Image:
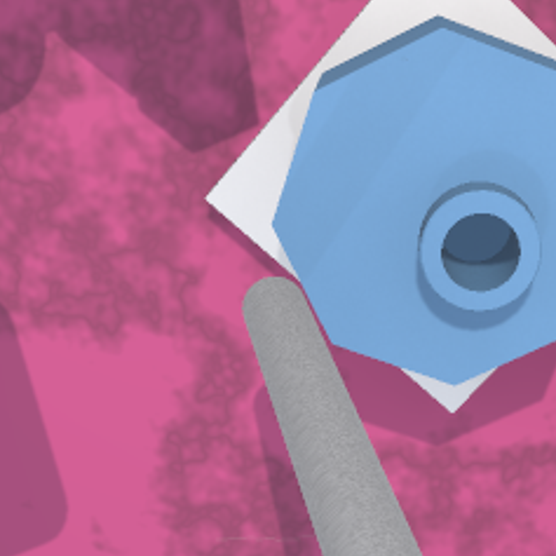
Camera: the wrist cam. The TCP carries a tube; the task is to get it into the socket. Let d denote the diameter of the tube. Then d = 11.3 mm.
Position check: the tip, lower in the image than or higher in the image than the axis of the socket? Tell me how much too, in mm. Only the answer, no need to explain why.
lower, 9.0 mm
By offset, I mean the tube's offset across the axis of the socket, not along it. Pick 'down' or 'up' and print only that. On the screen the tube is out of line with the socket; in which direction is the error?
down
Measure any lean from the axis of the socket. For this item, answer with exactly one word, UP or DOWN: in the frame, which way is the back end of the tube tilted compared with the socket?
DOWN
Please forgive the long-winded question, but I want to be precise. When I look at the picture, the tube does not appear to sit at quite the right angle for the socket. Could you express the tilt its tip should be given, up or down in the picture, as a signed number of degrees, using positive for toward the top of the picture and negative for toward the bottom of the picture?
-4.9°
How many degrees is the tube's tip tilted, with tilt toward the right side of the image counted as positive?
-12.1°
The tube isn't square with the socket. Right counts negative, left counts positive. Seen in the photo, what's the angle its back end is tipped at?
-12.1°
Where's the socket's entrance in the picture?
[480, 252]
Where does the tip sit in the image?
[274, 307]
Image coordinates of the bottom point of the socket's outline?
[479, 291]
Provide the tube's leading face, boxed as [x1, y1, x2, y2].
[242, 276, 305, 337]
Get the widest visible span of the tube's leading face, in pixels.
64 px
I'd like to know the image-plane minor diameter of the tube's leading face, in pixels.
60 px
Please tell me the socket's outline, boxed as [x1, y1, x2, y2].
[441, 213, 520, 291]
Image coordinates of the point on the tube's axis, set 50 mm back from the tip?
[319, 423]
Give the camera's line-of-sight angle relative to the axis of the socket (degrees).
13.3°
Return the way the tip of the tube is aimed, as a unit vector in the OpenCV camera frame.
[-0.21, -0.48, 0.85]
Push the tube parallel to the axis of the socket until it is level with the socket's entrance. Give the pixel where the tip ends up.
[275, 302]
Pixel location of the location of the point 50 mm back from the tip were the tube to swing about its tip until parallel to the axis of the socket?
[246, 398]
